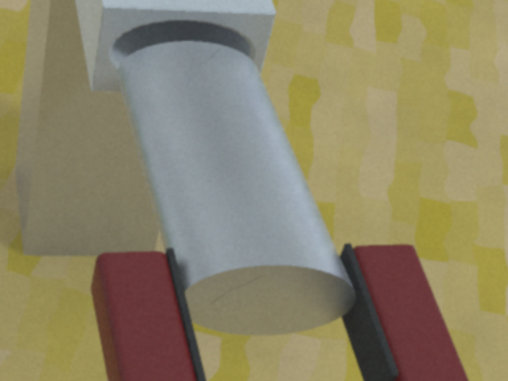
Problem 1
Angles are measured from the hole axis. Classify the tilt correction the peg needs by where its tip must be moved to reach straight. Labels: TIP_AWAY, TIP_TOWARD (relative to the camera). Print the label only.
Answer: TIP_TOWARD
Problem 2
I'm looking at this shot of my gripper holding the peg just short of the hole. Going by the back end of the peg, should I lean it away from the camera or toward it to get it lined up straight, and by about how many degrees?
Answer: Away from the camera, 5.6°
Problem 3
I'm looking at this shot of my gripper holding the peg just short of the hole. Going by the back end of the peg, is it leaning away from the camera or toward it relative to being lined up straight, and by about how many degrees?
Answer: Toward the camera, 5.6°
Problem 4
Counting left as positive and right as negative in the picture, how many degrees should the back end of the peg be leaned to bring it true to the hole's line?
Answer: 2.4°
